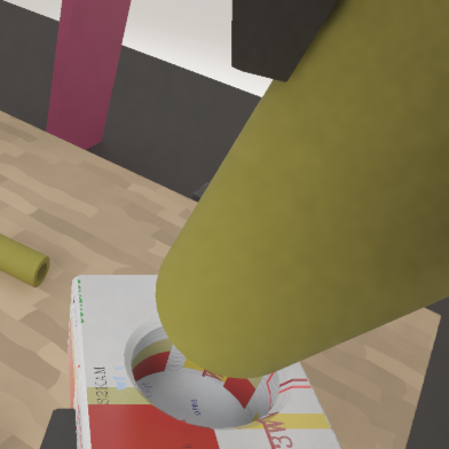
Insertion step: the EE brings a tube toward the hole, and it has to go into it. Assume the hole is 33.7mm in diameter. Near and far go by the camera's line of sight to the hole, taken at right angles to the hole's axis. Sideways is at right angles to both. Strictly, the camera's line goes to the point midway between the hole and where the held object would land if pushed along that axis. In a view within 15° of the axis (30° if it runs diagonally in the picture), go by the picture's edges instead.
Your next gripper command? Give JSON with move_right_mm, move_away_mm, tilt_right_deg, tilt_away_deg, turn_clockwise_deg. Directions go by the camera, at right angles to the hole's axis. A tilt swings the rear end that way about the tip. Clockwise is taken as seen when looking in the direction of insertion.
{"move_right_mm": -0.7, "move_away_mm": -2.0, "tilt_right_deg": -15, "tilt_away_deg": 26, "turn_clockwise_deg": 0}
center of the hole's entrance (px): [206, 363]
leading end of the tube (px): [237, 297]
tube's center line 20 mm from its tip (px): [295, 247]
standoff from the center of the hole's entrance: 17.6 mm
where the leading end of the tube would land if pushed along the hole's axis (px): [211, 359]
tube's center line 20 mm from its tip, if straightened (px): [279, 198]
